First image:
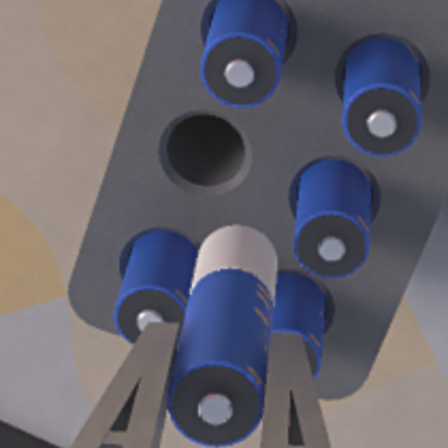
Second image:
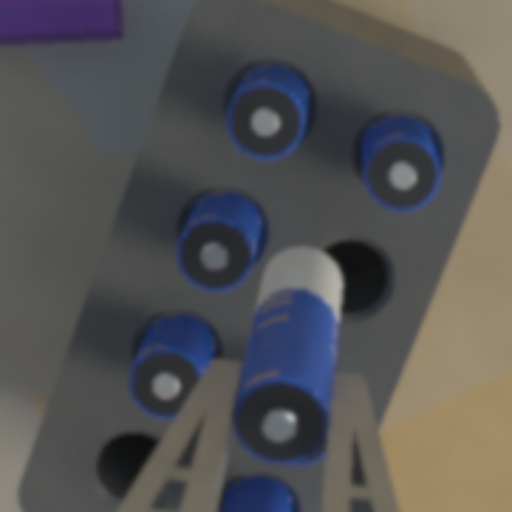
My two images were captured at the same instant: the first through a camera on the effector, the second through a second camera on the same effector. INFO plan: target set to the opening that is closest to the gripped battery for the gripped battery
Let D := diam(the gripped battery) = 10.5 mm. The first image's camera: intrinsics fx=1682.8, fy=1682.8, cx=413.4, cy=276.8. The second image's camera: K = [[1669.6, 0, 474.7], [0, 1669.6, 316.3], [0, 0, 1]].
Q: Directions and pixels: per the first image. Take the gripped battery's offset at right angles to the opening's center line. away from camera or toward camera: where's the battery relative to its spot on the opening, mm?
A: away from camera, 3.6 mm
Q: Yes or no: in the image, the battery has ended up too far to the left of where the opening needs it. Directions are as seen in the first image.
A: No
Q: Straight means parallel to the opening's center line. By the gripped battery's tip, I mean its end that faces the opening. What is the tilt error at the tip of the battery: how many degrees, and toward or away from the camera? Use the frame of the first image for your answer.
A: 7° away from the camera
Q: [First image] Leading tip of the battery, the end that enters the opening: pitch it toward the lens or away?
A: Toward the lens
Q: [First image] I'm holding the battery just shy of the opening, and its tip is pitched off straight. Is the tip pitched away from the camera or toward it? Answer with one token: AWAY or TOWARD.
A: AWAY
